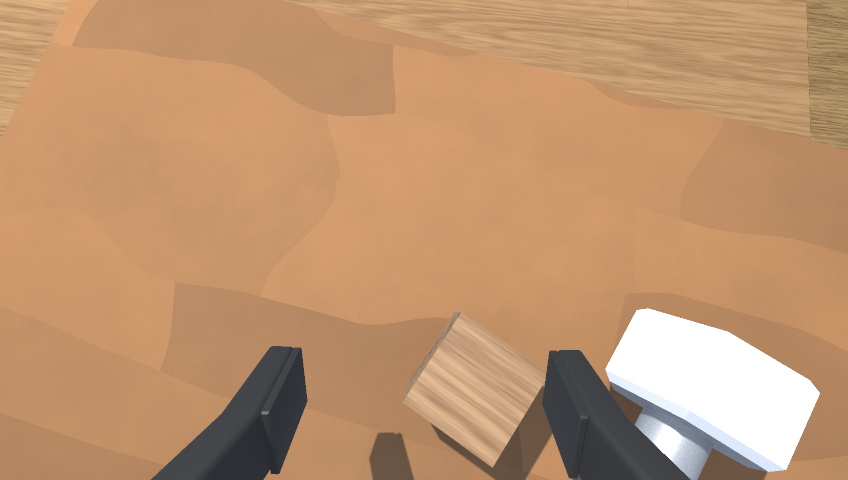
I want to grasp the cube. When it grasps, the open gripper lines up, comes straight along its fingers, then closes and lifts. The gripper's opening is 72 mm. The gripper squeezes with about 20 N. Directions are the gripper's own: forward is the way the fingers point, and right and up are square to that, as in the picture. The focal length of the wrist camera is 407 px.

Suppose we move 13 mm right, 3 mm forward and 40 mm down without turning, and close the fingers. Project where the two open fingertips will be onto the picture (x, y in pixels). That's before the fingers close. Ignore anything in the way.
(355, 464) and (566, 467)

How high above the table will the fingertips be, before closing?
42 mm

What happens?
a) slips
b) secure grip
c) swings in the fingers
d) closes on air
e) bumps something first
d

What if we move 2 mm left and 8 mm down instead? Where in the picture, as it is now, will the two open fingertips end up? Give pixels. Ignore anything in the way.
(302, 396) and (536, 399)

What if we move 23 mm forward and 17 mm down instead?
(326, 372) and (523, 374)

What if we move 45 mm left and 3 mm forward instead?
(163, 365) and (396, 368)
